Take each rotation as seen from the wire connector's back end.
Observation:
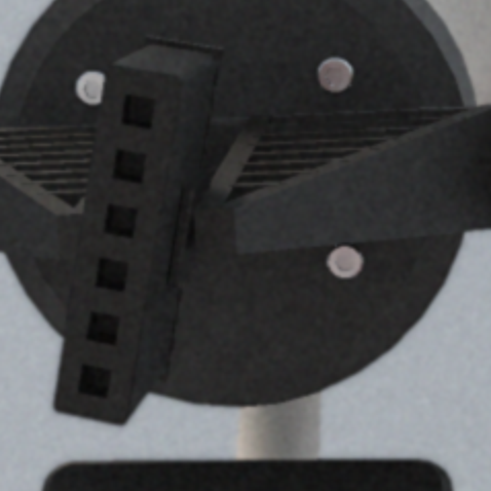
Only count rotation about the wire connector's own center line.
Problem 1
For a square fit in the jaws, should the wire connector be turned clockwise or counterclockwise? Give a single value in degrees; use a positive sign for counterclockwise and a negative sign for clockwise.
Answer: -12.9
